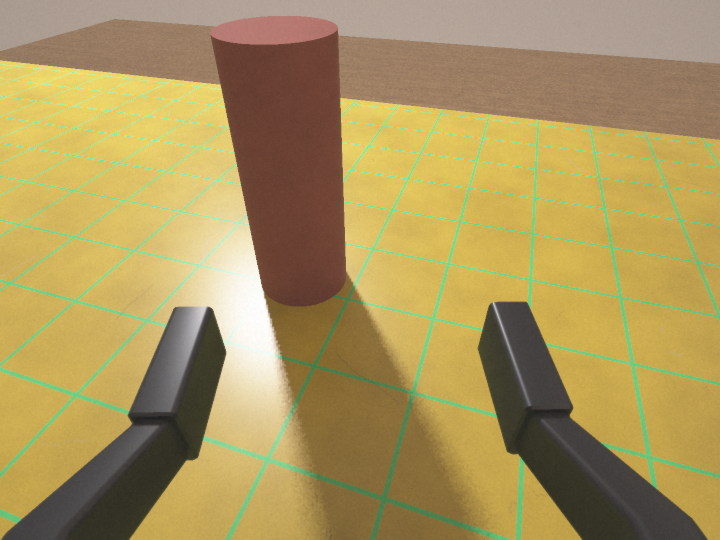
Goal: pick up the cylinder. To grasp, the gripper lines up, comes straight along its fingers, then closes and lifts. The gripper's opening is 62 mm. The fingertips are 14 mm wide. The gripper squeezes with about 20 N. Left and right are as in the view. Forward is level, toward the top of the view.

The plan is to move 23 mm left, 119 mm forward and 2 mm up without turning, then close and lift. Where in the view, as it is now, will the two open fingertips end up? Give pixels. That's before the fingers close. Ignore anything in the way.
[232, 124] and [373, 122]

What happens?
It's held firmly, and lifts cleanly.

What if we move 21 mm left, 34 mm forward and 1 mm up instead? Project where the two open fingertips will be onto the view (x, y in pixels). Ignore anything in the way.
[178, 241] and [388, 239]

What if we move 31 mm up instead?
[186, 220] and [511, 215]

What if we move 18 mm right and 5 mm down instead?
[300, 343] and [554, 339]

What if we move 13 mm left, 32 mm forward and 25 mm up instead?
[180, 171] and [424, 168]
